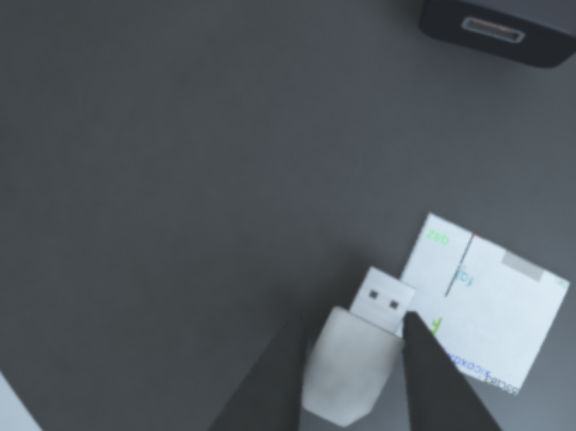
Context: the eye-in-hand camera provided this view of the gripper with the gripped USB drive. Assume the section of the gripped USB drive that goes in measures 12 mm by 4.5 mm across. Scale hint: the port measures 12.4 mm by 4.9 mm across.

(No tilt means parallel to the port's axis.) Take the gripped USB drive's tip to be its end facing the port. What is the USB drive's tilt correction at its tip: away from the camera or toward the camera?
The tip needs 8° toward the camera.
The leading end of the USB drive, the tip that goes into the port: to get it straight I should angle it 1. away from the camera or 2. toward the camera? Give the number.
2
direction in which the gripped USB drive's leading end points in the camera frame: [0.45, -0.89, -0.09]
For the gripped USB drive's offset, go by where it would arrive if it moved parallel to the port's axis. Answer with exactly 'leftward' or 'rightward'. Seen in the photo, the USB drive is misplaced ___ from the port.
leftward
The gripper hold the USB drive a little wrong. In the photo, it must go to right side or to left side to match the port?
Right side
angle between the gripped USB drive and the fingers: 59 deg
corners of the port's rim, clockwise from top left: (469, 19), (521, 34), (515, 41), (465, 26)
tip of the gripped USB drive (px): (393, 277)
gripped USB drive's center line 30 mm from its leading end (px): (336, 390)
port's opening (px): (493, 30)
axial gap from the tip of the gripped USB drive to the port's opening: 63 mm
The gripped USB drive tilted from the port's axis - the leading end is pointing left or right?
right
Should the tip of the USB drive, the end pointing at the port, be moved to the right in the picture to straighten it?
No
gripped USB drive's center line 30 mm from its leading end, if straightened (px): (366, 397)
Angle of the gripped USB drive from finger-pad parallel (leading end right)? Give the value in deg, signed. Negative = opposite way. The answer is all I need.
27
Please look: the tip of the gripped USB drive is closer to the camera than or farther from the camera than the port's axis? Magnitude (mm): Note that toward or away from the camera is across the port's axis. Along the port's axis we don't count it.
farther, 7 mm
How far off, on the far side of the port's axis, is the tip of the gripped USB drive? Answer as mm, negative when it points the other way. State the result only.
7
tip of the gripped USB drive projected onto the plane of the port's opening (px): (444, 31)
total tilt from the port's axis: 16 deg
